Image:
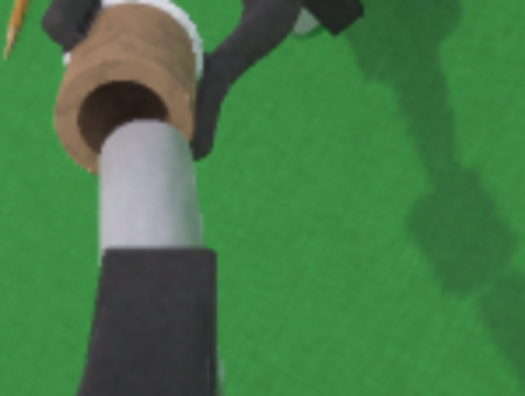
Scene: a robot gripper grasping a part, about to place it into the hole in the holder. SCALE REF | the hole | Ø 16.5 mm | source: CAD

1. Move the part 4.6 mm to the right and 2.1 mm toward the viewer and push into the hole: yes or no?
No. That move goes the wrong way. Swing the part's back end 5 degrees to the left, pivoting on its tip. Shift the part 4.6 mm to the left and 2.1 mm toward the viewer. Then guide it straight in.
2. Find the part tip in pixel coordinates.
x=146, y=159
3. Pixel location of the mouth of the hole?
x=124, y=122
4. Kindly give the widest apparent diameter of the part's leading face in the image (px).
92 px
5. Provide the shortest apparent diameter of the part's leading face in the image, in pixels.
77 px
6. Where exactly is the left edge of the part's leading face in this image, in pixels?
x=100, y=155
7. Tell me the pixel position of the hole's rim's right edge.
x=170, y=128
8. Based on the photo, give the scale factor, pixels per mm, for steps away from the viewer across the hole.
5.0
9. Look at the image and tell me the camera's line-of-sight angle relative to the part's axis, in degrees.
32 degrees
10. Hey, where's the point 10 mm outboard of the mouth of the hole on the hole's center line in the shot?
x=119, y=150
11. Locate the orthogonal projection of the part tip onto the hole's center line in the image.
x=120, y=145
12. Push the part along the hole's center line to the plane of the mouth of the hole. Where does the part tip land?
x=148, y=136
